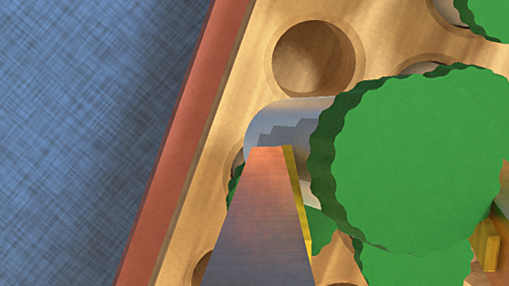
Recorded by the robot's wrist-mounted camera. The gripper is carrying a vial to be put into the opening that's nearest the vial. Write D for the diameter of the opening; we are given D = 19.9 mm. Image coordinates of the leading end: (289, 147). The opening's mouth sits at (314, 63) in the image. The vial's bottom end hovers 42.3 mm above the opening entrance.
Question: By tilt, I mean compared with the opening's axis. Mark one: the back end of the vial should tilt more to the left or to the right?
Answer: left
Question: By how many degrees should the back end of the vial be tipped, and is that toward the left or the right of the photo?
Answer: 11°, toward the left.
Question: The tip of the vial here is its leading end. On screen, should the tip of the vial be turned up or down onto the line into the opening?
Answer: up
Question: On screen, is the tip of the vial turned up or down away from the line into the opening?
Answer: down
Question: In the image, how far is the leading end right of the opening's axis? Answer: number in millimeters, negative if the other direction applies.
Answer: -9.6
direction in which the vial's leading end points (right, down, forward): [-0.18, -0.01, 0.98]
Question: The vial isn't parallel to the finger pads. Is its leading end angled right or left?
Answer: left
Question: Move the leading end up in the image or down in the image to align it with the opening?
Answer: up
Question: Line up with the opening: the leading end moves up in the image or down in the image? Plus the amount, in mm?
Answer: up, 12.4 mm
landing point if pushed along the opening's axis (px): (272, 115)
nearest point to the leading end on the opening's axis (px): (342, 82)
